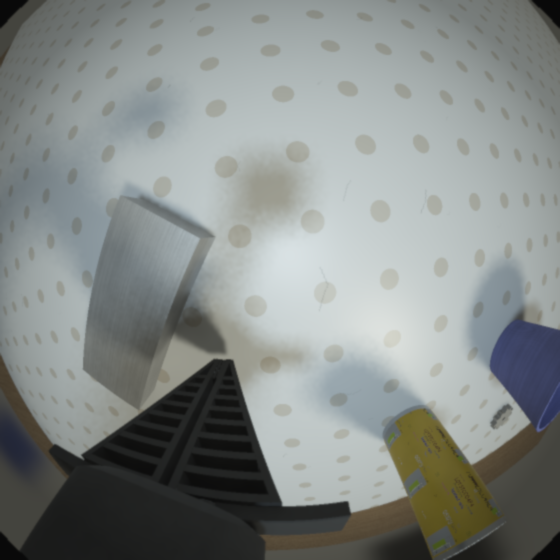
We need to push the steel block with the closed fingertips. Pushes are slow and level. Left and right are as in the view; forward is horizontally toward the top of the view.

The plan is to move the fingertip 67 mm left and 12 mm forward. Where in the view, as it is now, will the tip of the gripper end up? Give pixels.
(132, 340)

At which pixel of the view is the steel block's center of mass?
(132, 313)

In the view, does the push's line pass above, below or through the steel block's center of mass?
Below it

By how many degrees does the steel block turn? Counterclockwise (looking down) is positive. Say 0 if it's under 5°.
-28

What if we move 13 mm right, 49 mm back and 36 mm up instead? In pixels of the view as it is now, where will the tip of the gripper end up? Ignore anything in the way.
(243, 459)

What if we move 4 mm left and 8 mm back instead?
(220, 375)

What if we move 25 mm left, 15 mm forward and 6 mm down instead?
(187, 339)
